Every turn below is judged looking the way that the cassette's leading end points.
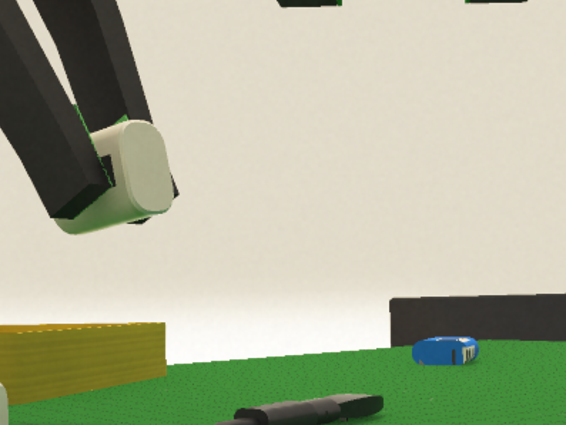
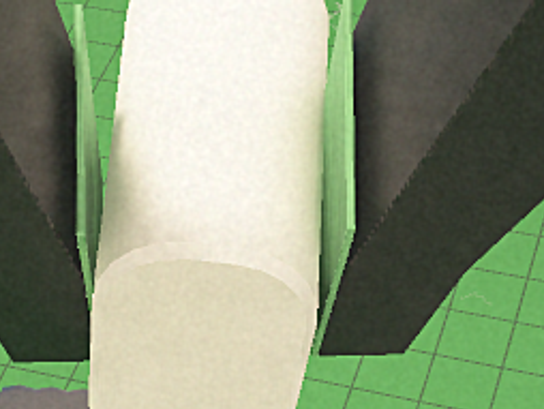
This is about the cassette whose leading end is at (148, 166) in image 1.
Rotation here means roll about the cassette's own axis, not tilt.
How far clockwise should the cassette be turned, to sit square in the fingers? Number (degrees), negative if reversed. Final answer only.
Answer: -5
